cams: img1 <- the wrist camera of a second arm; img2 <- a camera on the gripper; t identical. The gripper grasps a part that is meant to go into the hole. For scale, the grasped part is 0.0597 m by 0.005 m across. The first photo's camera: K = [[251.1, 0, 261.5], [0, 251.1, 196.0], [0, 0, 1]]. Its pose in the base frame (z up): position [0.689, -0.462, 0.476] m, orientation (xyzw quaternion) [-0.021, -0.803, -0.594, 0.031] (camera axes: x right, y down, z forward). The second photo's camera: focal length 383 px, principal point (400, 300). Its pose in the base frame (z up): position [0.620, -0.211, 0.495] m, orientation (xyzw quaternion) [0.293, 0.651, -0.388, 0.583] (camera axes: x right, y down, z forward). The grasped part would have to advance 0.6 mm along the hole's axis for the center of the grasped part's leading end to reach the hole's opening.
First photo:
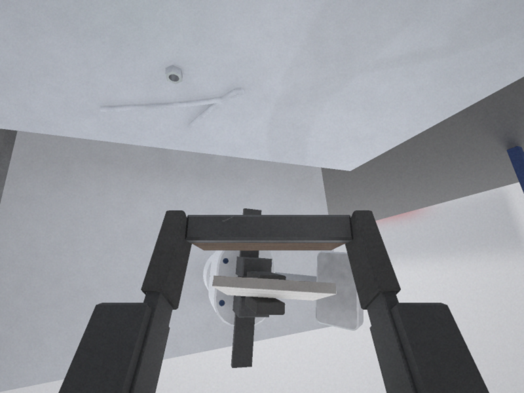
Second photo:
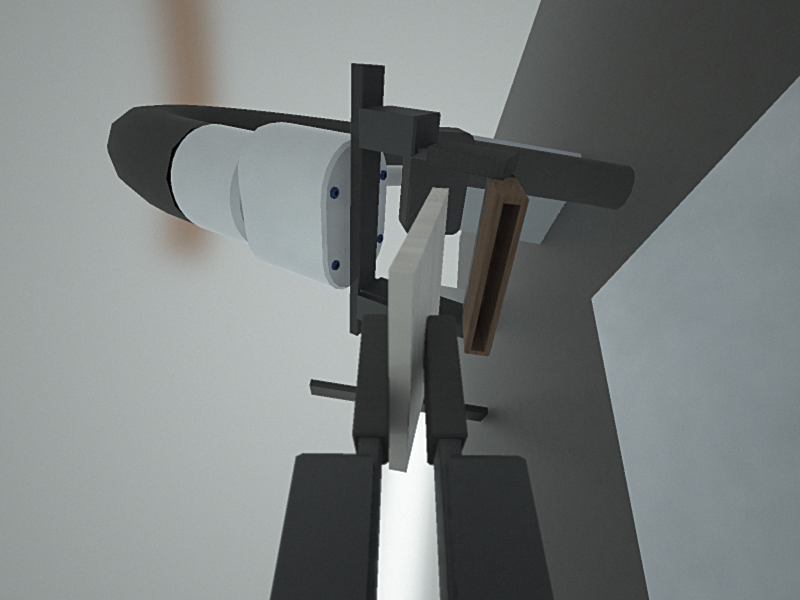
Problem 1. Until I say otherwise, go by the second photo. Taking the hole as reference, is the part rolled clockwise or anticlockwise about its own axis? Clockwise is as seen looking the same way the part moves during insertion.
Anticlockwise
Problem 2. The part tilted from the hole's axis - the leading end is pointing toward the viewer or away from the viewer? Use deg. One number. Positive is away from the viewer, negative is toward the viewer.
1
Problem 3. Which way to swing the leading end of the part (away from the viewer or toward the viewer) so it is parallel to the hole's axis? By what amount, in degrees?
Toward, 1°
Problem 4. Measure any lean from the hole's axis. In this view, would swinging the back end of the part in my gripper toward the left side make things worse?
Yes
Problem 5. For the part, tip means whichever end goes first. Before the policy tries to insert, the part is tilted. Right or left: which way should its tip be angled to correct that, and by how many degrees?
Left, 6 degrees
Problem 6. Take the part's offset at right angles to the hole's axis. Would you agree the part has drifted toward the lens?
Yes
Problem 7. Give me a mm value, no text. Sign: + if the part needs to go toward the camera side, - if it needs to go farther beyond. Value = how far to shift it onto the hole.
-7.8
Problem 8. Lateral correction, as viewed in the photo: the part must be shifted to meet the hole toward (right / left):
Right
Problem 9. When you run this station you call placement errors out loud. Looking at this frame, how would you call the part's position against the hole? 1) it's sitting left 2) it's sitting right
1
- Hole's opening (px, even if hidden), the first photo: (267, 240)
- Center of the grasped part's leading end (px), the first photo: (274, 284)
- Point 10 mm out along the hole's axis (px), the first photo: (266, 243)
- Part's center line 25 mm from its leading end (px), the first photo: (272, 289)
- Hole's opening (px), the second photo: (492, 286)
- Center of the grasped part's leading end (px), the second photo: (434, 272)
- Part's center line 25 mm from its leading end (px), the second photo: (423, 309)
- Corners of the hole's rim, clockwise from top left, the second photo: (503, 203), (520, 204), (484, 352), (470, 350)
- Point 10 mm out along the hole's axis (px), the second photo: (495, 300)
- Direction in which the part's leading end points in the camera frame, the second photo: [0.21, -0.50, 0.84]
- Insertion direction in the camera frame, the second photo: [0.11, -0.52, 0.85]
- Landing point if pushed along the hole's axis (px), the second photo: (434, 271)
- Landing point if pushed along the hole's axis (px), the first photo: (274, 284)
